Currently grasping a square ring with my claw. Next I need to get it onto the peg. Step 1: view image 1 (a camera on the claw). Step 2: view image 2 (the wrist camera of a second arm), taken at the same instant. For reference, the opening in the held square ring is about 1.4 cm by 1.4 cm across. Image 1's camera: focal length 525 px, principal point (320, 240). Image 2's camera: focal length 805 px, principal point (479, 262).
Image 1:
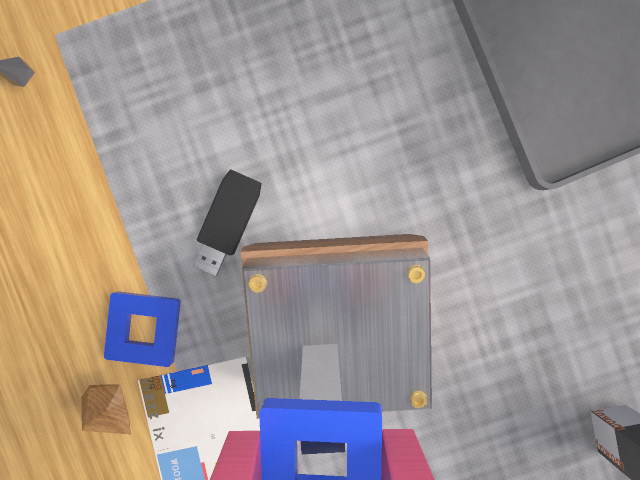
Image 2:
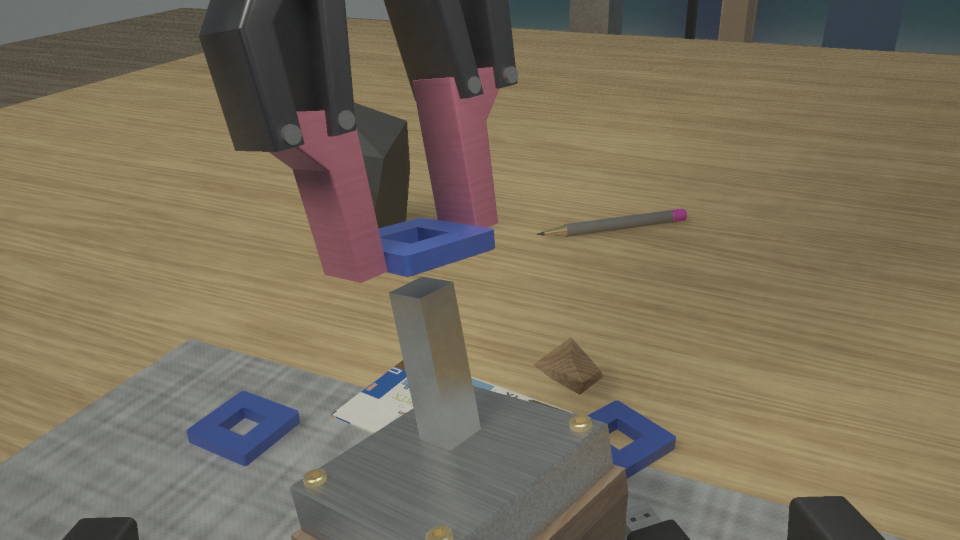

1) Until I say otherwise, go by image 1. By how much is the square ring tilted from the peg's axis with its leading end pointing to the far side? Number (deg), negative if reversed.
1
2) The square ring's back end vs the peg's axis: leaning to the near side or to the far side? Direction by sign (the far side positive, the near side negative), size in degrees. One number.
-1
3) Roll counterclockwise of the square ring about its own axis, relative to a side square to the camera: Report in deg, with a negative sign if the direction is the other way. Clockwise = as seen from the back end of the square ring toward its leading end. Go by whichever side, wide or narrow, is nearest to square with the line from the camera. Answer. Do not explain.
8
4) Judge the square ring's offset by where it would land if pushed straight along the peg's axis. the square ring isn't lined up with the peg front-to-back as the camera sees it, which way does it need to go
back, away from the camera
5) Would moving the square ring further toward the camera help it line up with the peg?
No
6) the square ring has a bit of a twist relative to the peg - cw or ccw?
cw
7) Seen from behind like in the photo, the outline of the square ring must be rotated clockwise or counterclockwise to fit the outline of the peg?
counterclockwise
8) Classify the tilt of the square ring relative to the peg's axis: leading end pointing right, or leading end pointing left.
right
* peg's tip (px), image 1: (322, 433)
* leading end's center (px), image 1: (322, 452)
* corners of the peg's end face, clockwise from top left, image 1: (298, 415), (343, 412), (345, 452), (301, 454)
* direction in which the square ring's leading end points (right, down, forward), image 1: [0.09, -0.21, 0.97]
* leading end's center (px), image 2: (415, 254)
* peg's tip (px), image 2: (420, 287)
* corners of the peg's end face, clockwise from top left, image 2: (388, 292), (421, 276), (453, 281), (420, 298)
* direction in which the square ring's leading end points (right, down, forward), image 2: [0.08, 0.96, 0.26]
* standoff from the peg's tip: 10 mm
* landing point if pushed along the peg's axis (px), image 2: (422, 287)
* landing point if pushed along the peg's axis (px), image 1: (322, 431)
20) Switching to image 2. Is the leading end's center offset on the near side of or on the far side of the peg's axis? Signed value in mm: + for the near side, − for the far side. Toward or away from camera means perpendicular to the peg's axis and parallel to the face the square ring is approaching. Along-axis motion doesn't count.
1
